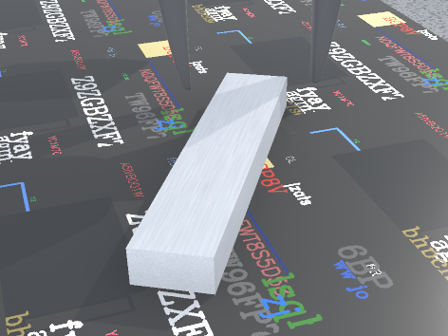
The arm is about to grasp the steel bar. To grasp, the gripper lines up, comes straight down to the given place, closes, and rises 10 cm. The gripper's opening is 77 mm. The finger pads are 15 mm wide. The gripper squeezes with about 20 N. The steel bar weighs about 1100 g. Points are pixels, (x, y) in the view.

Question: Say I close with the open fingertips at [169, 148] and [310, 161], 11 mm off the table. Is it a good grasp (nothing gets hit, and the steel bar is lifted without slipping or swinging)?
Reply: Yes.
